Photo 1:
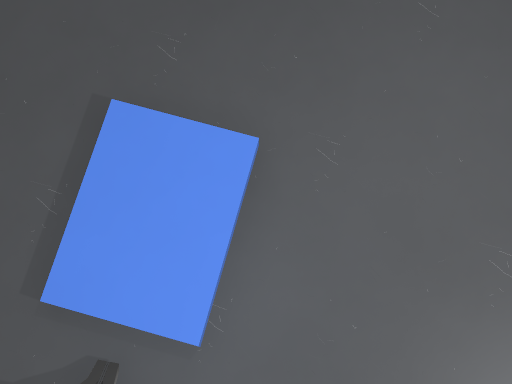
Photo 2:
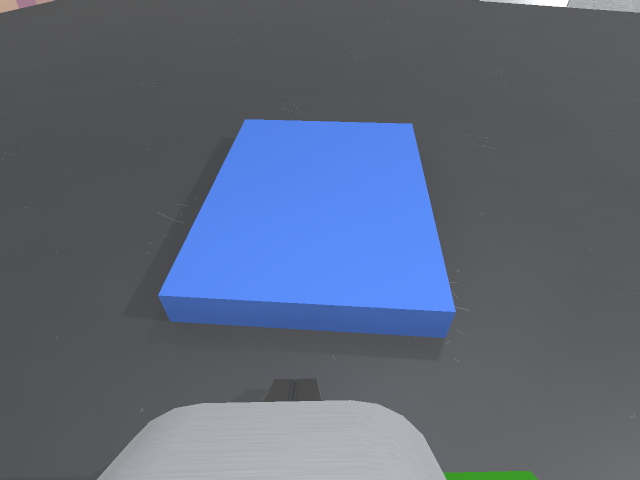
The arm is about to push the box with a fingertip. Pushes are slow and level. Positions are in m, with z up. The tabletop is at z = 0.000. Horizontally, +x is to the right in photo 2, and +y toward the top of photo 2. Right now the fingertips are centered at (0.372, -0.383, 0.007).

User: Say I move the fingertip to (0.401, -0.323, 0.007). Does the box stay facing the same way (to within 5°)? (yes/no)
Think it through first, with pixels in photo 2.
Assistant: The push goes from (295, 392) to (354, 282).
In photo 2, it goes mostly up.
The center of mass is at (319, 199). Projected to the push's height, it's at (319, 204).
The push's line passes right of the center of mass.
Pushing up, right of the center of mass, turns it counterclockwise.
Answer: no
